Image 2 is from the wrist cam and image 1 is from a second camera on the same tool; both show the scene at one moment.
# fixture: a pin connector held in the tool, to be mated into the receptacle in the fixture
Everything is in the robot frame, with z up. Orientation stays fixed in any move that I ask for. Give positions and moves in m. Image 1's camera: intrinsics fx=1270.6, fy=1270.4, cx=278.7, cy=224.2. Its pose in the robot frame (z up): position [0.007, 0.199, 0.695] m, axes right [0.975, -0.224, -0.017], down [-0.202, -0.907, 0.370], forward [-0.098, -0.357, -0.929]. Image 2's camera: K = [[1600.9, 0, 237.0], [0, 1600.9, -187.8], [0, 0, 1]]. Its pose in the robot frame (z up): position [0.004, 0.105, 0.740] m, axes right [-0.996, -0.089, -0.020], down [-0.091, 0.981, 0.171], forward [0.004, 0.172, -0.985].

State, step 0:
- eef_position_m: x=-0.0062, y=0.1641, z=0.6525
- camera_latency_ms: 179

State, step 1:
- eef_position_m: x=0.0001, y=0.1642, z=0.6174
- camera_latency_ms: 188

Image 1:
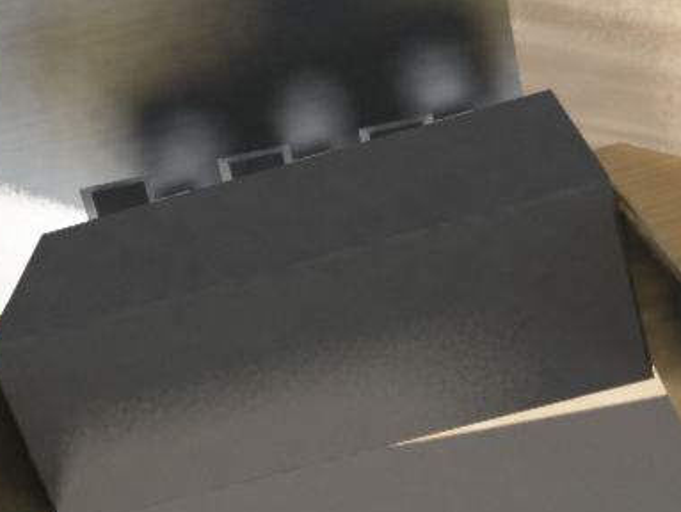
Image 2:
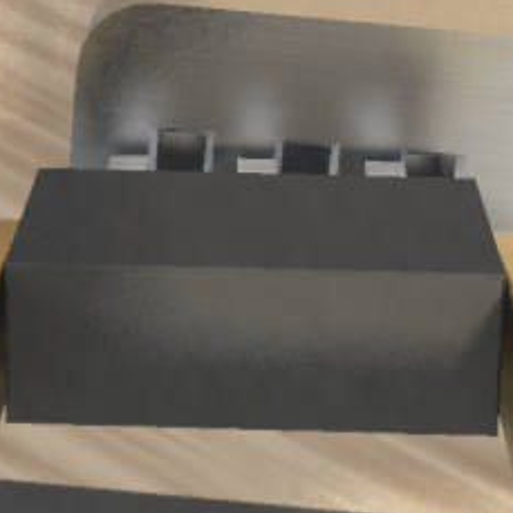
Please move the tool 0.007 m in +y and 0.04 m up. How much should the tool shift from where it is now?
x=0.0000, y=0.0070, z=0.0400
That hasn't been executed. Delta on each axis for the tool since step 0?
x=0.0063, y=0.0001, z=-0.0351
